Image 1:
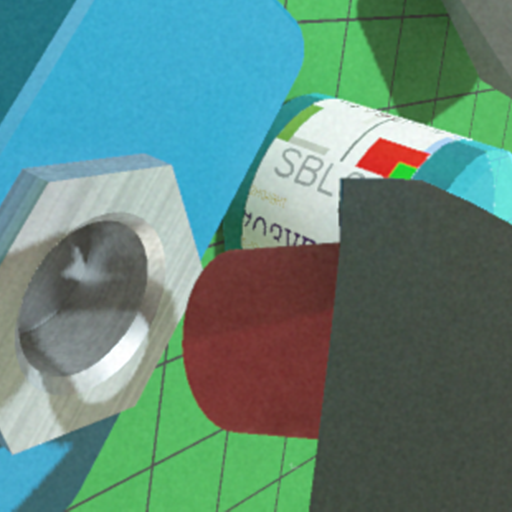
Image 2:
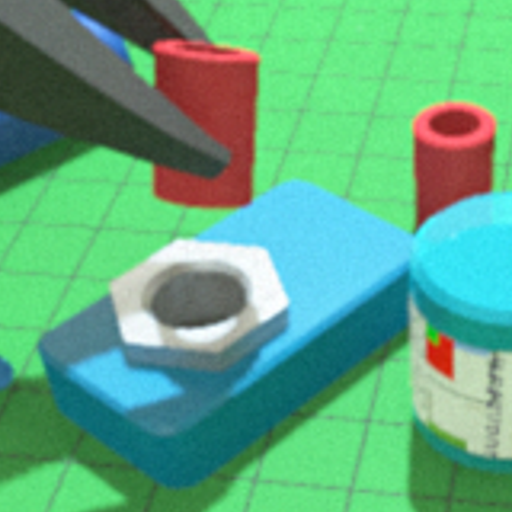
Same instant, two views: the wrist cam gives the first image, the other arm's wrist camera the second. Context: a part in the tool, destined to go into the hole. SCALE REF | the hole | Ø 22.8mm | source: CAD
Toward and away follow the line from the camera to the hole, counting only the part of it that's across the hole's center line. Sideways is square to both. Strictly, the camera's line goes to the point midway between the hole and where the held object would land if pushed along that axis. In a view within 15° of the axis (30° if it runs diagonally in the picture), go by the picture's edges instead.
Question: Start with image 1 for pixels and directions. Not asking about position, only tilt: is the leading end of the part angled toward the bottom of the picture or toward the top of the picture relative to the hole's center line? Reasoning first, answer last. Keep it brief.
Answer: Leading end at (241, 338)
10 mm back along its center line: (306, 338)
If it were straight, that would be at (303, 373)
The difference has a component of 31.6 px toward the top of the picture
At about 8.73 px/mm, that's 31.6 / 8.73 = 3.6 mm
Its back end leans asin(3.6 / 10) = 21° that way, so its leading end points toward the bottom of the picture
=> down

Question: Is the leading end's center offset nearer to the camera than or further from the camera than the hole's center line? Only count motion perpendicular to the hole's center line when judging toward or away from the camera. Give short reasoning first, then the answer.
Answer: Image 1: leading end at (241, 338), hole at (95, 303)
Image 2: leading end at (203, 197), hole at (197, 293)
Let g be the gap along the axis, d the offset away from image 1's camera, and s the offset downward in image 1
s ≈ -5.6 mm
In image 1 it looks 17.8 mm out along the axis: 0.74 g + 0.67 d + 0.02 s = 17.8
In image 2 it looks 19.7 mm out along the axis: 0.8 g - 0.51 d - 0.32 s = 19.7
Solving: g = 23.1 mm, d = 1.2 mm
=> further

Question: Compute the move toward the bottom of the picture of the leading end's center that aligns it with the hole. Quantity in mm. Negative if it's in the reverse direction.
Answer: 5.6
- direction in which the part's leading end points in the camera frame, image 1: [-0.77, 0.20, 0.61]
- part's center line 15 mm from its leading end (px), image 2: (205, 124)
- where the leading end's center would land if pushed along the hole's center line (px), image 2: (218, 284)
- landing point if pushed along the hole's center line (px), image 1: (121, 270)

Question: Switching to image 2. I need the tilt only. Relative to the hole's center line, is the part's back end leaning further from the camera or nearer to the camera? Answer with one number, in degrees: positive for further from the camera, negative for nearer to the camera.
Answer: 20

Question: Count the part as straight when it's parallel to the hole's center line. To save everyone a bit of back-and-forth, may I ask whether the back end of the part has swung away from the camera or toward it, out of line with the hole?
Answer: Away

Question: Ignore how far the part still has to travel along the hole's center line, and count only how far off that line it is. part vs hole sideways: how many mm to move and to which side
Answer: 5.3 mm, left
